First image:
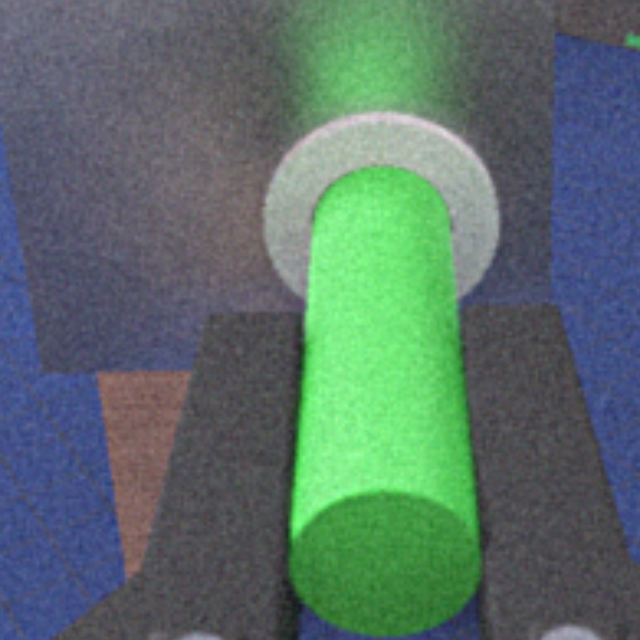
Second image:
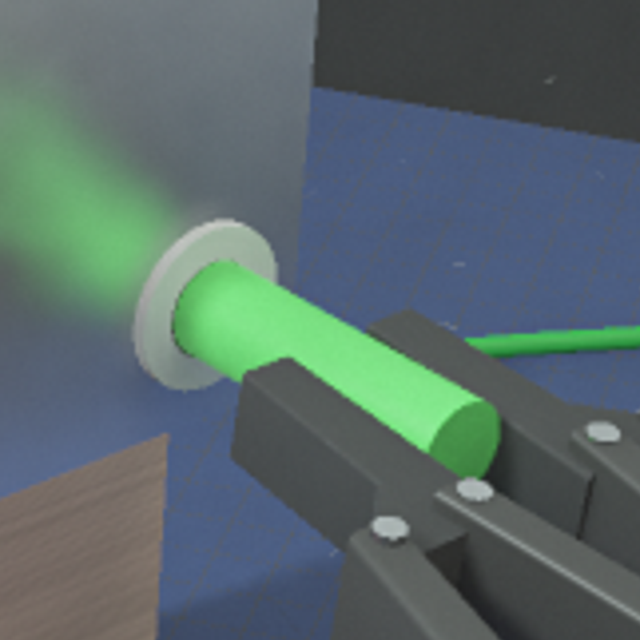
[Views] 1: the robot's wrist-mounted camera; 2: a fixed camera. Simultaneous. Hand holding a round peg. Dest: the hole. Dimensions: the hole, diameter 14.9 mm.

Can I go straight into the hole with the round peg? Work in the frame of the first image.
Yes. It's lined up and straight, so push it straight in.

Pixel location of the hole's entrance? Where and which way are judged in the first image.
(381, 227)

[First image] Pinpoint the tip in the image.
(381, 226)

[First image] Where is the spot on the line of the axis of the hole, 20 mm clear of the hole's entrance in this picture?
(382, 337)

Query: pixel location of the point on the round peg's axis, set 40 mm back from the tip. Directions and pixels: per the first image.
(384, 482)

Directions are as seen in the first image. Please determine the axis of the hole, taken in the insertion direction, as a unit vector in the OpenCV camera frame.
[0.01, -0.42, 0.91]

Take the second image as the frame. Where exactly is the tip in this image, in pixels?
(212, 307)

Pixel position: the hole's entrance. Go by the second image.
(211, 308)

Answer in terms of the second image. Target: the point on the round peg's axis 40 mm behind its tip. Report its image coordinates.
(413, 423)

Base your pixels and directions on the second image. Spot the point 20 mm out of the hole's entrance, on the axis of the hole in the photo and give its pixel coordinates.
(308, 365)

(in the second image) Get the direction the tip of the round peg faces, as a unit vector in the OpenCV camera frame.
[-0.70, -0.39, 0.60]

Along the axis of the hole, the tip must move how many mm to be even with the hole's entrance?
0 mm

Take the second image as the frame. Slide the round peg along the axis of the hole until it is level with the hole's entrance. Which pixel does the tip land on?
(211, 307)

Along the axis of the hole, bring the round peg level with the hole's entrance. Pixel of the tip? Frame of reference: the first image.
(381, 225)
